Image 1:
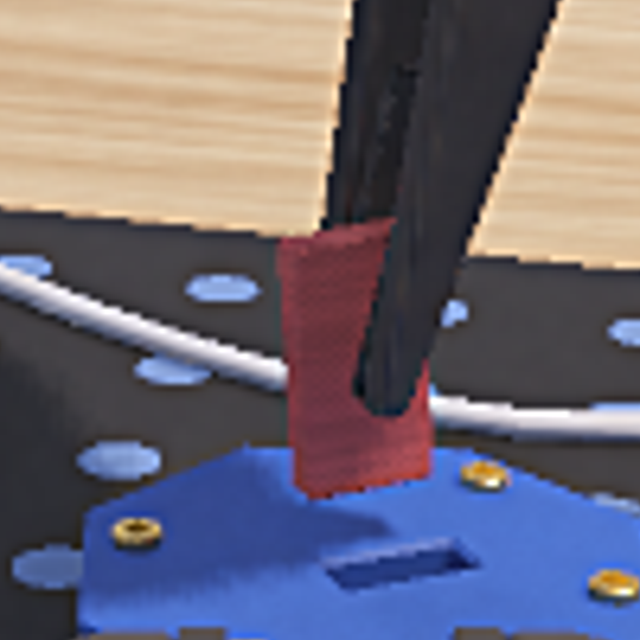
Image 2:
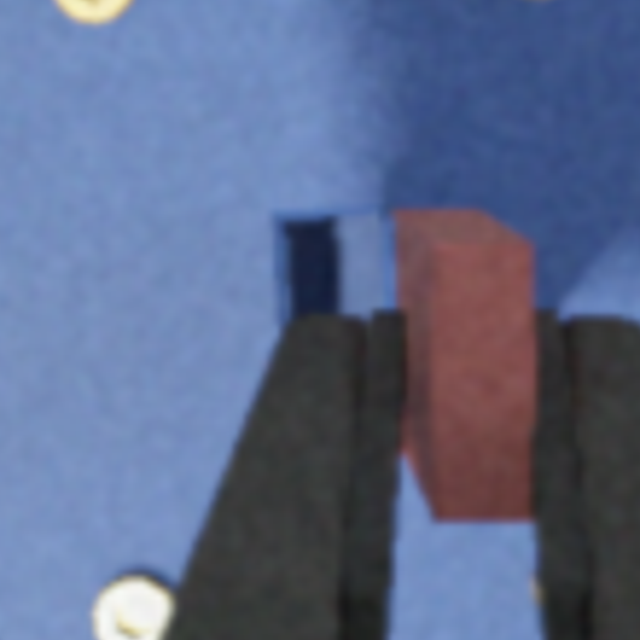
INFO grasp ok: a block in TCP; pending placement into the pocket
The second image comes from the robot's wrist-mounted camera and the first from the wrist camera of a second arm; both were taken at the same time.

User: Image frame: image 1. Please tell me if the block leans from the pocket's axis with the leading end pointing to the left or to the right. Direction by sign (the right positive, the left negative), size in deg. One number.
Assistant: 5

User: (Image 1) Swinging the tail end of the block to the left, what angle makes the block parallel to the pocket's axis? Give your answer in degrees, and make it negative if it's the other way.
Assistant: -5

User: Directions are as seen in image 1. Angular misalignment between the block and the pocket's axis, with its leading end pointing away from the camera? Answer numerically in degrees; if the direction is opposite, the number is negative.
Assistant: -2

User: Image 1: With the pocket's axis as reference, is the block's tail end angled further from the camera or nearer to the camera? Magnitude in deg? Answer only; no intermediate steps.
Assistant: further, 2°

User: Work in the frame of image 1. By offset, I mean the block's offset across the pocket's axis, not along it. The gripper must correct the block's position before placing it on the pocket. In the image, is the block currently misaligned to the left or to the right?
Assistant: To the left

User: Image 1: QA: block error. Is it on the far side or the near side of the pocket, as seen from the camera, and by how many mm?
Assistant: Far side, 5.0 mm

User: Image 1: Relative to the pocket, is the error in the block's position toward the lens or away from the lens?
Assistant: Away from the lens
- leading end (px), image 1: (362, 482)
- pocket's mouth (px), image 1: (400, 563)
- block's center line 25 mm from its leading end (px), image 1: (351, 264)
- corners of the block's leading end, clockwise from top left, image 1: (291, 486), (413, 461), (433, 478), (309, 503)
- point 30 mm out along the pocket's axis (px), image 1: (414, 304)
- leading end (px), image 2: (435, 321)
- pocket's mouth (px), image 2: (337, 333)
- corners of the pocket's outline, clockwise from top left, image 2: (282, 220), (379, 214), (392, 445), (296, 451)
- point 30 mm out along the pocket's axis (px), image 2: (325, 437)
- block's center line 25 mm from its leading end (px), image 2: (477, 375)
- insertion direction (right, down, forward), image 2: [-0.03, -0.04, 1.00]
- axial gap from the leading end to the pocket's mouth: 7.0 mm
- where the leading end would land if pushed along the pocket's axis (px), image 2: (433, 302)
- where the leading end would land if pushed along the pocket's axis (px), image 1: (359, 540)

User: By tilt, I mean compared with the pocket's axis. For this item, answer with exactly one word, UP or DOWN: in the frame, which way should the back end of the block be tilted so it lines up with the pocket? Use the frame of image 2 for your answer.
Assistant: DOWN

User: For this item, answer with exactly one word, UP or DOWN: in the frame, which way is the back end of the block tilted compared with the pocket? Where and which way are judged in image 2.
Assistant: UP
